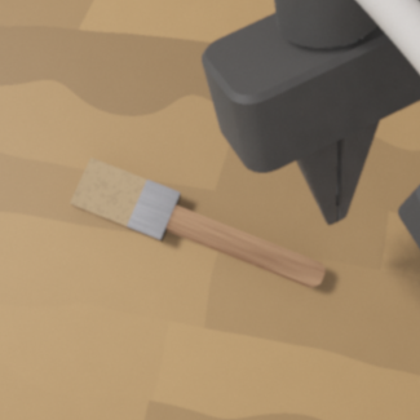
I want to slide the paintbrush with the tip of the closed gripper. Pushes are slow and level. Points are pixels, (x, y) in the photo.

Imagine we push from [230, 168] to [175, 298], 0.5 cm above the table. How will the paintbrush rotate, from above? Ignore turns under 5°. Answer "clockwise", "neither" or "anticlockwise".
clockwise
